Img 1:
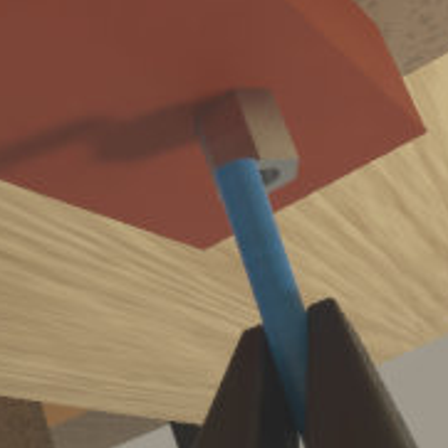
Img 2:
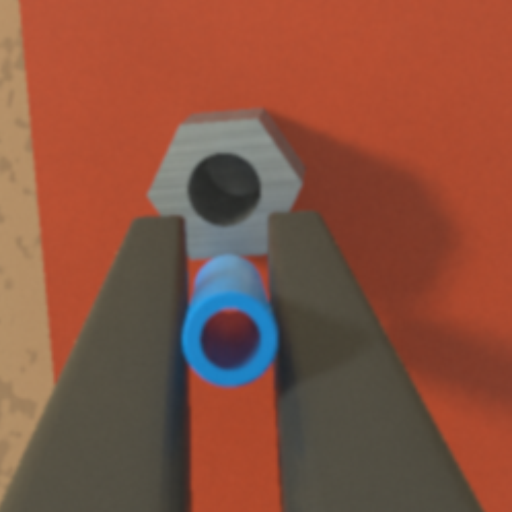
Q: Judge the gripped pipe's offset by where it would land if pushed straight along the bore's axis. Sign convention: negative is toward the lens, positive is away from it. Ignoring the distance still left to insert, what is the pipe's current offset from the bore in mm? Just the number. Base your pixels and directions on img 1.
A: -8.6
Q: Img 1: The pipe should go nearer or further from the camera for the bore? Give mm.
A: Further, 8.6 mm.
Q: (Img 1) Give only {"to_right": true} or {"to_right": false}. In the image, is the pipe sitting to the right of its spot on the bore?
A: {"to_right": false}
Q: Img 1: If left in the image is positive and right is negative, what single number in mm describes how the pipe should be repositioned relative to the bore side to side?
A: -2.7 mm
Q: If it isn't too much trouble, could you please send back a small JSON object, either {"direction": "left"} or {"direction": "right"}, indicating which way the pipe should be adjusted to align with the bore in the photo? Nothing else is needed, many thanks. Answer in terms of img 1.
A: {"direction": "right"}
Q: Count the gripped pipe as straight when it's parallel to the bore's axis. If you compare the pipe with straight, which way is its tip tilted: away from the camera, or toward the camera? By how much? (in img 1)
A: Toward the camera, 7 degrees
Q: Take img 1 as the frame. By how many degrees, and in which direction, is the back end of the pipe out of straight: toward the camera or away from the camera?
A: 7°, away from the camera
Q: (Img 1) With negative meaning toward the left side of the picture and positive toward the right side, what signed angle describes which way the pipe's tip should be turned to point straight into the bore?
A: -2°
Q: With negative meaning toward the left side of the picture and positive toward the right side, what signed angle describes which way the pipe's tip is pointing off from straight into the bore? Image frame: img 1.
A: +2°
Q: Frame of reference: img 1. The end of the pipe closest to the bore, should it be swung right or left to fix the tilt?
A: It should be swung left.
